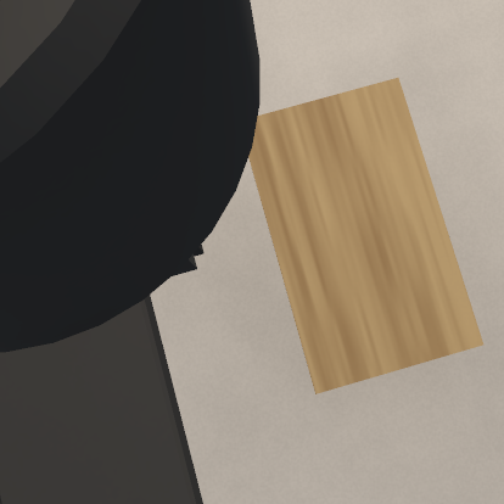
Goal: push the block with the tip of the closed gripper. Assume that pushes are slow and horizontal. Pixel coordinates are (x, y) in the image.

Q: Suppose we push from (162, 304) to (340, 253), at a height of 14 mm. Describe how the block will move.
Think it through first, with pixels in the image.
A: In the image, it goes mostly right.
The center of mass is at (354, 245). Projected to the push's height, it's at (353, 249).
The push's line passes through the center of mass.
Pushing right, through the center of mass, slides it with almost no turn.
Answer: It slides along with almost no turn.
